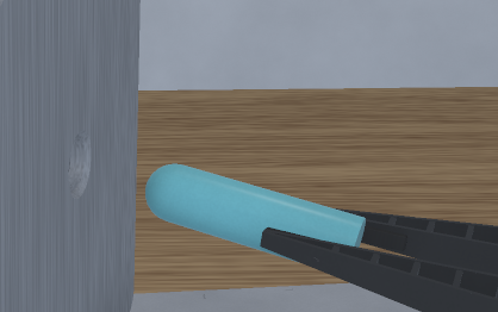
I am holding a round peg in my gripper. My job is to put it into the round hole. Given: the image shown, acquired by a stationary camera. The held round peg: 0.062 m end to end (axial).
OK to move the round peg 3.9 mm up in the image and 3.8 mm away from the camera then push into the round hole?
No. Swing the round peg's rear end 10 deg up in the image, pivoting on its tip. Then make that move, and guide it straight in.
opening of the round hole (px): (80, 164)
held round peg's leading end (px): (147, 184)
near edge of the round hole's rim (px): (70, 163)
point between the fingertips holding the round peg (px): (272, 223)
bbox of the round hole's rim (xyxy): [70, 135, 89, 193]
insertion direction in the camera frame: [-0.92, -0.10, 0.37]
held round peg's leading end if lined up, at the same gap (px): (152, 172)
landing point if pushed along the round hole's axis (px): (74, 176)
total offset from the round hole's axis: 5.5 mm
